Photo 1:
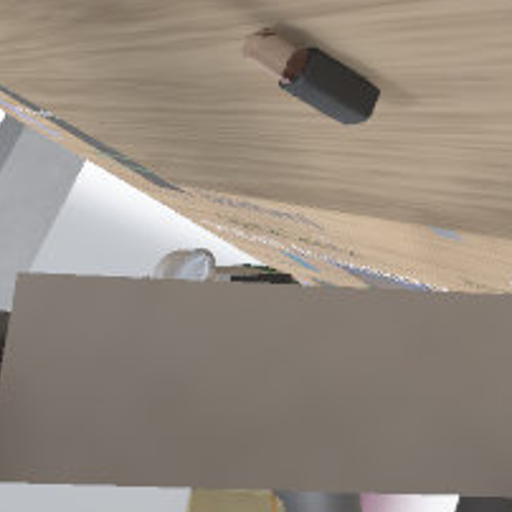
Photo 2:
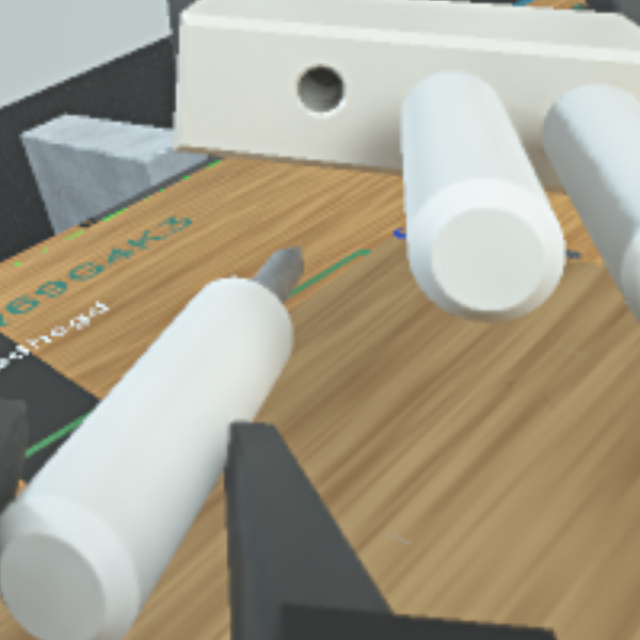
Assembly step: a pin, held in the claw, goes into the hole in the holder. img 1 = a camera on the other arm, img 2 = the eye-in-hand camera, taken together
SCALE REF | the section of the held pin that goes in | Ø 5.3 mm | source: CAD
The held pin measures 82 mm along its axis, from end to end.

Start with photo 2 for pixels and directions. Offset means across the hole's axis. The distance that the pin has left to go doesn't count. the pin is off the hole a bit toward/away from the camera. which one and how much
away, 24.0 mm

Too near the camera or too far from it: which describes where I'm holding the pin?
Too far from it.

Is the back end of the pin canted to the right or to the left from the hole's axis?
left

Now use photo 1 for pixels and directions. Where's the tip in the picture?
(207, 254)

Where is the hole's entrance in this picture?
(203, 405)

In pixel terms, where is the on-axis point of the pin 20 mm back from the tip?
(191, 273)

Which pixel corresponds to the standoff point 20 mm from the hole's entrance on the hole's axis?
(204, 410)

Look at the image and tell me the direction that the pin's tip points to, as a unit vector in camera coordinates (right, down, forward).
[0.25, -0.41, -0.88]

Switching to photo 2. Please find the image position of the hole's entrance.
(320, 90)

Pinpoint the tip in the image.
(299, 248)

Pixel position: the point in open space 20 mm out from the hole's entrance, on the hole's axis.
(311, 123)

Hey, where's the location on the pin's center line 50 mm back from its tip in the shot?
(187, 401)

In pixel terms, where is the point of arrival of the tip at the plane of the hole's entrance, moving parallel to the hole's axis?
(300, 243)

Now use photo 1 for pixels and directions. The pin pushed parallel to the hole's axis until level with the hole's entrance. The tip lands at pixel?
(207, 251)
